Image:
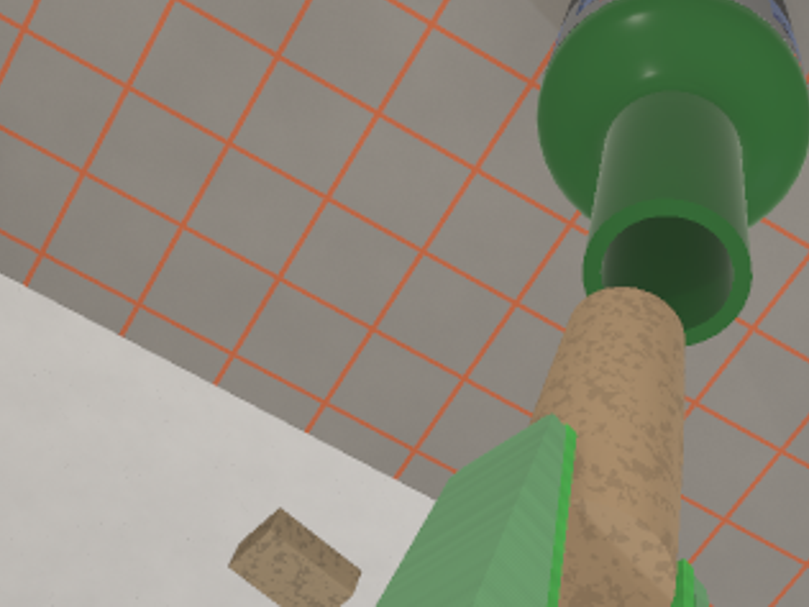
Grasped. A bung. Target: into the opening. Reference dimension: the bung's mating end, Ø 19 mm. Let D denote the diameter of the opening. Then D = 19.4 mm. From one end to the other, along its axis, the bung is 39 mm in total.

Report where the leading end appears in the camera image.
(625, 337)
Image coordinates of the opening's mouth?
(667, 275)
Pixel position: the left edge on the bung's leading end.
(567, 330)
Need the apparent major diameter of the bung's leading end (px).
119
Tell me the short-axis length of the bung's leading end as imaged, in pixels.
97
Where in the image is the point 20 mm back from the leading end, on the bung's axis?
(605, 442)
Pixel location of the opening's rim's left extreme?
(601, 270)
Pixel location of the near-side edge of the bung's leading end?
(628, 287)
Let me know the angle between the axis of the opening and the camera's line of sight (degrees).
32.0
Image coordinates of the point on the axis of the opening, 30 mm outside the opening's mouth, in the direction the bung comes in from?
(660, 412)
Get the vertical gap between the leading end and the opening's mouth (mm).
9.7
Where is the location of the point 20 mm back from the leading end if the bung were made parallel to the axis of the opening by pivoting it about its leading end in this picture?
(615, 437)
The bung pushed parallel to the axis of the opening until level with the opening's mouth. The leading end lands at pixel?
(629, 297)
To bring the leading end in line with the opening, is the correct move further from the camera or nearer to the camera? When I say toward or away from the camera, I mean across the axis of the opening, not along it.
nearer
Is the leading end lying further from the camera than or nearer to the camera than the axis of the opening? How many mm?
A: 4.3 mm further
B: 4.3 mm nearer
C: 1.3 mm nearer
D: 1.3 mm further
A
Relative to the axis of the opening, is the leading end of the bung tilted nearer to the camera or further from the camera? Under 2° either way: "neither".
nearer
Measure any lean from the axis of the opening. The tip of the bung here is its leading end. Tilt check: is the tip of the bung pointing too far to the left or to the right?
right
